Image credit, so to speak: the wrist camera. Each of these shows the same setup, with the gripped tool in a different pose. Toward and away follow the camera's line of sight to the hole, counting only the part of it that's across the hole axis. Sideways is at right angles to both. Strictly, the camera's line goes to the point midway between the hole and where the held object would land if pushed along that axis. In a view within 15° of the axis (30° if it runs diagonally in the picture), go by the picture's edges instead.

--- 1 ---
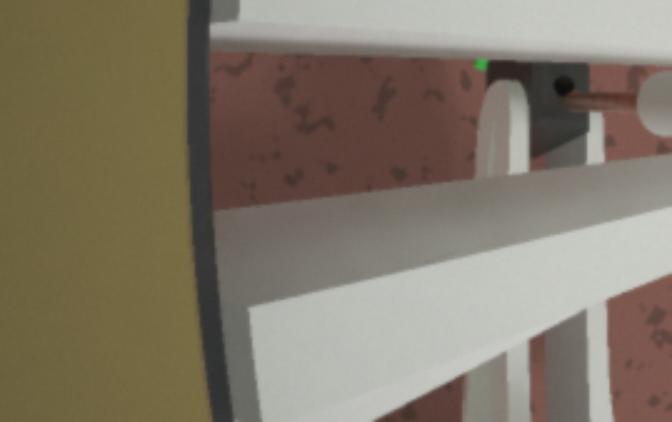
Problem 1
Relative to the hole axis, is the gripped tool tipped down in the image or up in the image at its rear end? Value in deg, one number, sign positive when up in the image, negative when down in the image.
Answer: -14
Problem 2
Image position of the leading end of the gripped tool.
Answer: [560, 101]
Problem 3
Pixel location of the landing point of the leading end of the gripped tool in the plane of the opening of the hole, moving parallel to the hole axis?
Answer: [559, 101]

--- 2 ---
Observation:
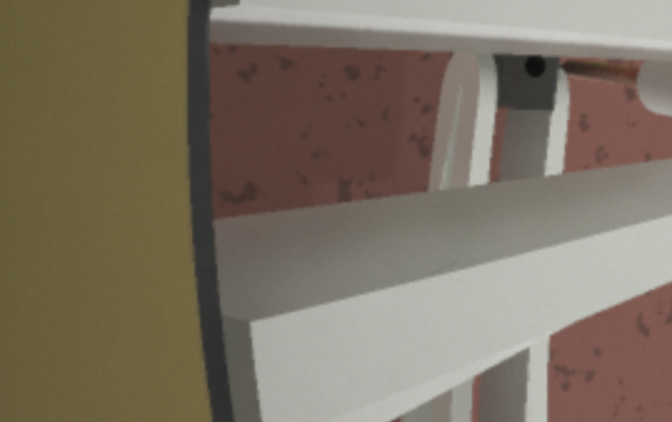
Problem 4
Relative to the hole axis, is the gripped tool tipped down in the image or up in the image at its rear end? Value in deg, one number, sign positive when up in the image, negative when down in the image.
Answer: -5
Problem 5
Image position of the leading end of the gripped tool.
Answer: [560, 65]
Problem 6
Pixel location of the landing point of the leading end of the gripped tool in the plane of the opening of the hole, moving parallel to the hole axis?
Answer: [551, 66]

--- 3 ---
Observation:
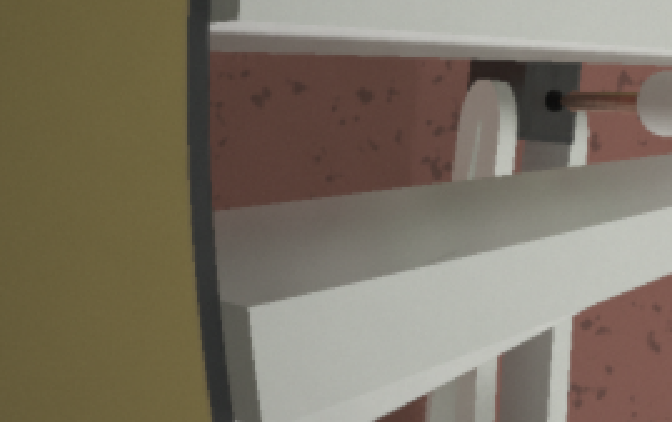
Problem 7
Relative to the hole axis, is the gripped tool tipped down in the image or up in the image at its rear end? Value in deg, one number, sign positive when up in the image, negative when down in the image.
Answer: 0
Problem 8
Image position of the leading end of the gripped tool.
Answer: [560, 101]
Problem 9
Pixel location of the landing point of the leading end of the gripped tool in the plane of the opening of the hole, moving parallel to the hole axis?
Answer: [554, 100]

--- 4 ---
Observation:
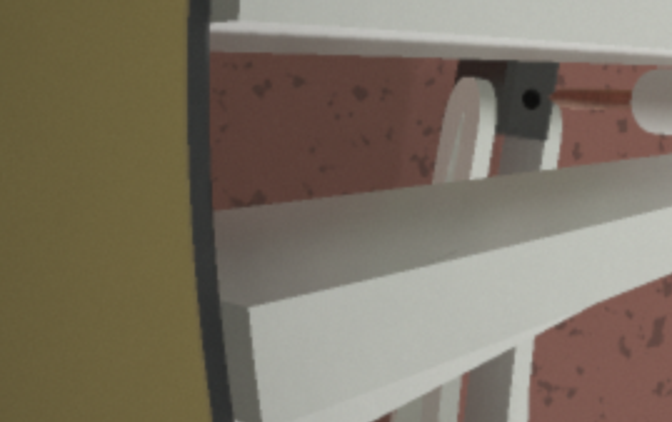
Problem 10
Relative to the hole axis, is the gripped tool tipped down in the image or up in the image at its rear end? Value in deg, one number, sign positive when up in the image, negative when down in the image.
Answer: 0
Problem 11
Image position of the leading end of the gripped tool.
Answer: [548, 97]
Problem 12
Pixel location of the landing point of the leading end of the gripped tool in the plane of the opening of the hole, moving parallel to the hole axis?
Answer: [508, 96]

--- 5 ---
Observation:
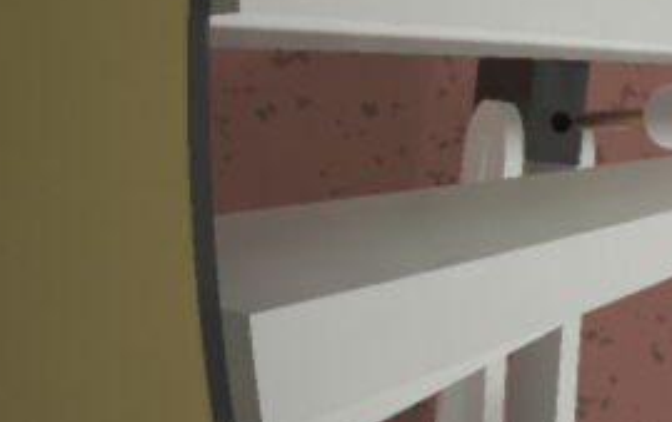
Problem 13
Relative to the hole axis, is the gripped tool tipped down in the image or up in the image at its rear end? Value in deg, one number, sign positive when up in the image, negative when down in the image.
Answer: 3
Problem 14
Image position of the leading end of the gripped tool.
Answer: [572, 121]
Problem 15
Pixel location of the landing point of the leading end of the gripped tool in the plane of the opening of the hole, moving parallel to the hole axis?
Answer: [568, 121]
